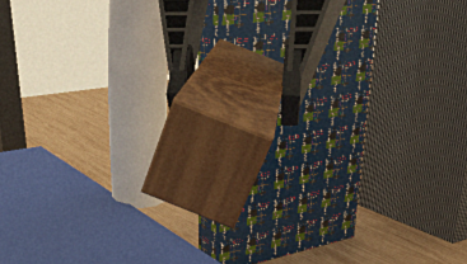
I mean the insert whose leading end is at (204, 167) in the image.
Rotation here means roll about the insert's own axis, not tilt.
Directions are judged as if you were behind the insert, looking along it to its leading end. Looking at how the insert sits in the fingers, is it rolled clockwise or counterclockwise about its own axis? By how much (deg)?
Counterclockwise, 20.8°
